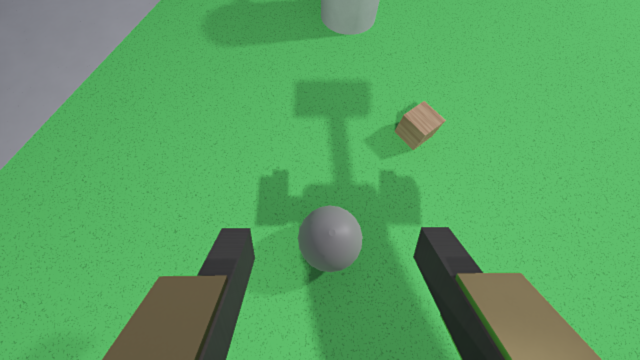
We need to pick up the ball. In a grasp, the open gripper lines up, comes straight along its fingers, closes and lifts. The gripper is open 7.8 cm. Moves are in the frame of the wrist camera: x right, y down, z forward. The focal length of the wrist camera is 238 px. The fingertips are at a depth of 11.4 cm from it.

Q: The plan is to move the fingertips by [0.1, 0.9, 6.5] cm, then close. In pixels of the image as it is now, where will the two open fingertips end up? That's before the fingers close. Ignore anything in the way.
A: [278, 231] and [382, 230]

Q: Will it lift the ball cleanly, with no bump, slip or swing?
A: Yes

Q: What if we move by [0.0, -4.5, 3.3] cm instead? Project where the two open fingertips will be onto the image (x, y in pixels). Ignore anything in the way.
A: [268, 154] and [394, 155]

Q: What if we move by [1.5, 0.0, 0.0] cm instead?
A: [284, 242] and [446, 241]

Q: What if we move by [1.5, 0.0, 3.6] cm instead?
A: [293, 227] and [416, 226]

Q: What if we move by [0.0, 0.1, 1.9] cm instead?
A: [263, 234] and [402, 233]
